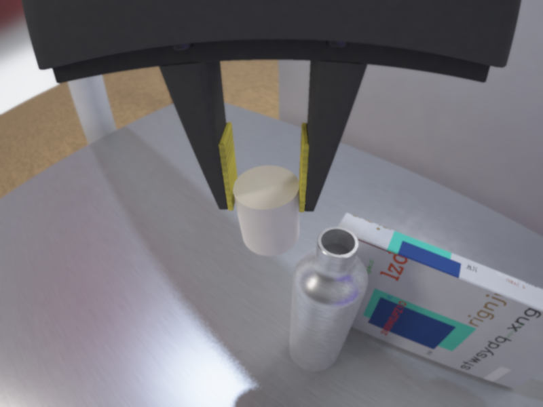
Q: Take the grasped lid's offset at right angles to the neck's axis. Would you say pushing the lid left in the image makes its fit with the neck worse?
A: Yes

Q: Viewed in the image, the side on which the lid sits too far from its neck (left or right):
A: Left

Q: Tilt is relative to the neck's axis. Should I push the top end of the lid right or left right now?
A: Right

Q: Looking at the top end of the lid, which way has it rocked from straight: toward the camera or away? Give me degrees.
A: Toward the camera, 4°
